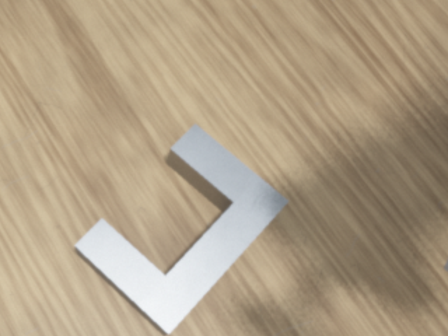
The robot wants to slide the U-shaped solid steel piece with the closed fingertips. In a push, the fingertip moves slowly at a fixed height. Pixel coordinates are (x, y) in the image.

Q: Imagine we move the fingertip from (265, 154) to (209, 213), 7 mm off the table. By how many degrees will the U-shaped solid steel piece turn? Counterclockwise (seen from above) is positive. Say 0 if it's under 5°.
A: 0
